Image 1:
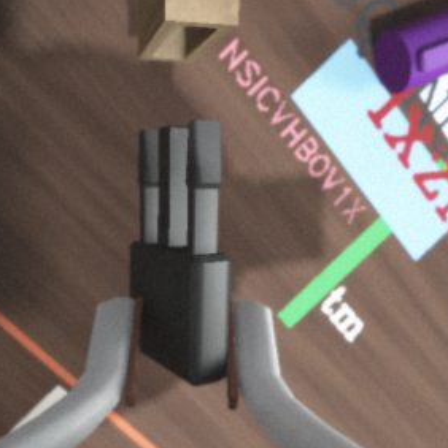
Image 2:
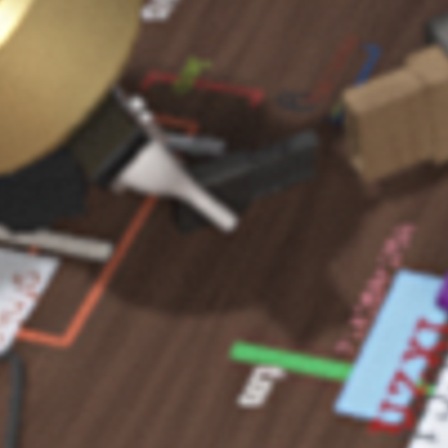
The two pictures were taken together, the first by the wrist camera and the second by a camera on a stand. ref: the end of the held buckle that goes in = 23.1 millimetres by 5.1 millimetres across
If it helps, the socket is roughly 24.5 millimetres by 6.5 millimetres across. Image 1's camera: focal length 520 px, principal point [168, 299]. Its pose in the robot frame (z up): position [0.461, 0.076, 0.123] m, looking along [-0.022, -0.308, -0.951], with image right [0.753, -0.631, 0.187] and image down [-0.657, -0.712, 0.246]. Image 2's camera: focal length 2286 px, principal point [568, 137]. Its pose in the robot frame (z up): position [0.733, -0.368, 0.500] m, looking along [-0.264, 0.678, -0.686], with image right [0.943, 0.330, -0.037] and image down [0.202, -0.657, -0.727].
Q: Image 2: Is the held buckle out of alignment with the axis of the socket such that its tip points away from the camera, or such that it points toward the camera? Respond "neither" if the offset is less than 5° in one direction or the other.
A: neither
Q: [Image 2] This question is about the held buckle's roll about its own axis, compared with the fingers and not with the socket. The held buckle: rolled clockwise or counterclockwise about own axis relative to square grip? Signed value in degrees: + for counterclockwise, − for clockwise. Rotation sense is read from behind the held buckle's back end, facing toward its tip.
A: -31
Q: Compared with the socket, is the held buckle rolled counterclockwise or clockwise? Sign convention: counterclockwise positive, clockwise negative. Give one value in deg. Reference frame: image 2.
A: -18
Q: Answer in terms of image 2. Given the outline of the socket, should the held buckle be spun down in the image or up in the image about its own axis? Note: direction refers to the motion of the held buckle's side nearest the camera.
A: up
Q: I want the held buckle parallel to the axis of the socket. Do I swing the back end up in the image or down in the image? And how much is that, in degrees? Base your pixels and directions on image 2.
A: down, 1°
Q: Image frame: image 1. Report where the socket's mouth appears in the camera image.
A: [181, 44]
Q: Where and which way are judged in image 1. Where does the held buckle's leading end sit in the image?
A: [176, 126]
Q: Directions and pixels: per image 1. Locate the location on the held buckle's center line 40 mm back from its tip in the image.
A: [174, 340]
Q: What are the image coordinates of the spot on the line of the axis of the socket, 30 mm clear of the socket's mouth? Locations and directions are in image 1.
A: [177, 219]
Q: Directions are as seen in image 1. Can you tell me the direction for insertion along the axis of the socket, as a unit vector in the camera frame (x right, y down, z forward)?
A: [0.01, -0.97, -0.25]
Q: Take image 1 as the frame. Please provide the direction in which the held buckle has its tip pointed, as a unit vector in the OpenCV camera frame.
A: [0.01, -0.98, -0.22]
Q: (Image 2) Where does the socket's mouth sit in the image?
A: [354, 138]
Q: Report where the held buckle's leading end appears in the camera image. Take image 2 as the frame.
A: [313, 153]
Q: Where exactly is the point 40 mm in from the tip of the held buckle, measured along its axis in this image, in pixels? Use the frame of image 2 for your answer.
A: [190, 200]
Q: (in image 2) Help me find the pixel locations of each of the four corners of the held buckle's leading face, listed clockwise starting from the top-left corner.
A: [311, 129], [319, 142], [315, 177], [308, 164]
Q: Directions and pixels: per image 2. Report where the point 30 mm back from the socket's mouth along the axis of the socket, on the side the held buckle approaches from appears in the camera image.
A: [263, 174]
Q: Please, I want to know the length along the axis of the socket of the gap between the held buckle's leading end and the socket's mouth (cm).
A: 1.34 cm
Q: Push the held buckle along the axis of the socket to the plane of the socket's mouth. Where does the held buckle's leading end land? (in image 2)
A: [353, 137]
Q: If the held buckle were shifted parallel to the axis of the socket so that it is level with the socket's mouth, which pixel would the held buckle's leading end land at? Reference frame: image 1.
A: [178, 44]
